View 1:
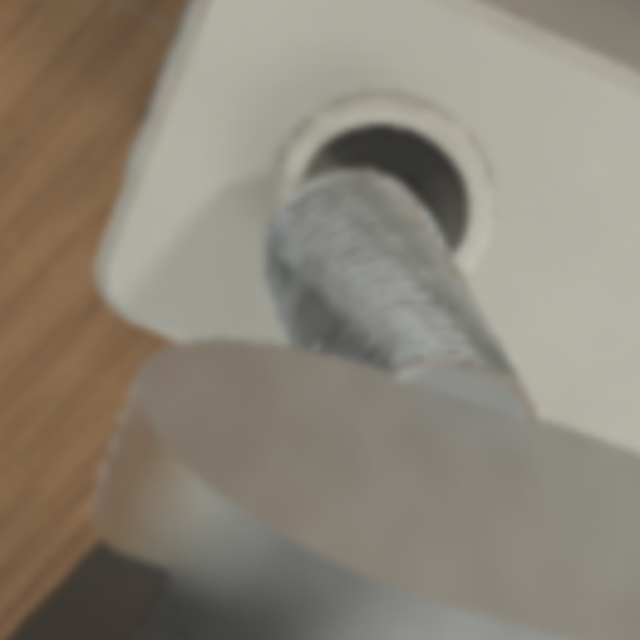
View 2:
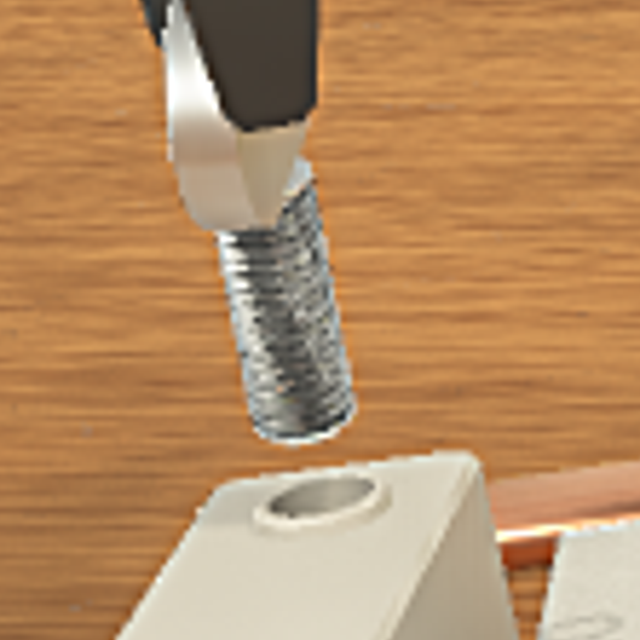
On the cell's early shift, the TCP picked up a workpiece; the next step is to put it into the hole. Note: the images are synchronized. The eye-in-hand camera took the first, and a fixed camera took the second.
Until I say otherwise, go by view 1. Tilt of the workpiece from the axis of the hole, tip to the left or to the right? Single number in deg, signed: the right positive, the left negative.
-14

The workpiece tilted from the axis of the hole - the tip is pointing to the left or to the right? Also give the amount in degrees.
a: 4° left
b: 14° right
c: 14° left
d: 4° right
c

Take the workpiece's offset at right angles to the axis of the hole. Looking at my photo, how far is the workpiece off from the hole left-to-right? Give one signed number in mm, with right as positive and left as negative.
-1.4 mm

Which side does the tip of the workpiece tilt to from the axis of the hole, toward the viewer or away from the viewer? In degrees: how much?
away, 4°

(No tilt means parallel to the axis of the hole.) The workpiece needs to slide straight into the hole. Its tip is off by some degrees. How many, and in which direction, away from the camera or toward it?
4 degrees, away from the camera.
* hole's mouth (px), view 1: (383, 207)
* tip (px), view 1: (348, 250)
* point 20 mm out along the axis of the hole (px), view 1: (352, 344)
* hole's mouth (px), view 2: (321, 496)
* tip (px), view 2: (304, 419)
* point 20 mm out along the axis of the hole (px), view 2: (275, 301)
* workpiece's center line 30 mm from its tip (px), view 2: (254, 149)
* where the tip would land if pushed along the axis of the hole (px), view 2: (321, 492)
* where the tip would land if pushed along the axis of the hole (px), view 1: (360, 202)
